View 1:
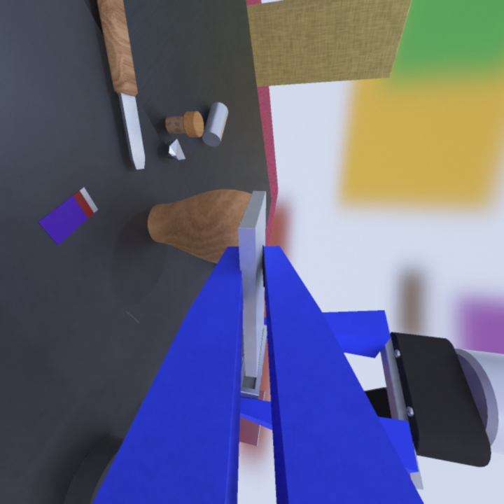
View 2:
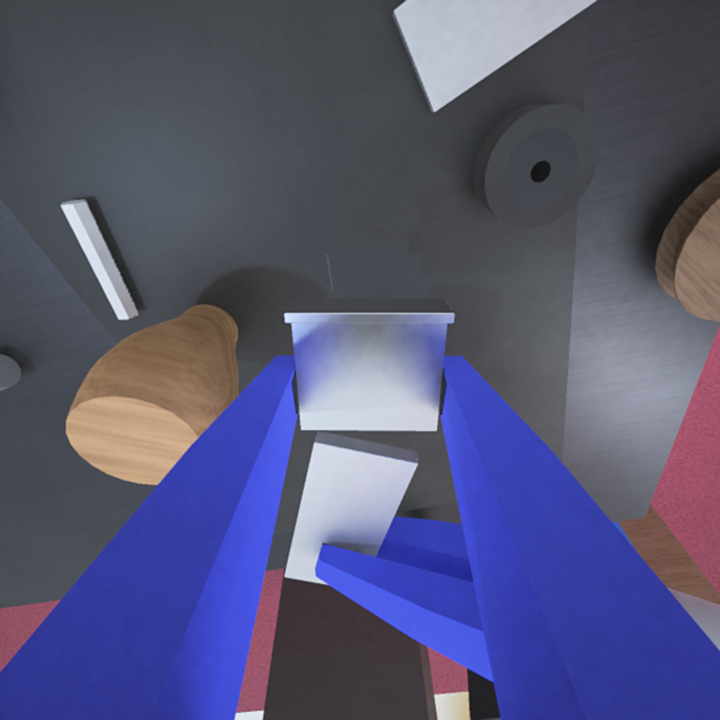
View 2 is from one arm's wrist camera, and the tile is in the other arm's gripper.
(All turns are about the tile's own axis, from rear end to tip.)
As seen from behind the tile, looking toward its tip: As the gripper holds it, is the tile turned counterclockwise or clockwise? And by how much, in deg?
8° clockwise
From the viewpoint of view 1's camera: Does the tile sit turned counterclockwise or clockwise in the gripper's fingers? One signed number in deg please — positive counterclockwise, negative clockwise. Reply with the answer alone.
-8
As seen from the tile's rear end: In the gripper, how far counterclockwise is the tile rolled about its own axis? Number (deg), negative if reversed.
-8
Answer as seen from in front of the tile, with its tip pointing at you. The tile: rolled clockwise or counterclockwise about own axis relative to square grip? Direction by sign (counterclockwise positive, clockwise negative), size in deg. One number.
+8
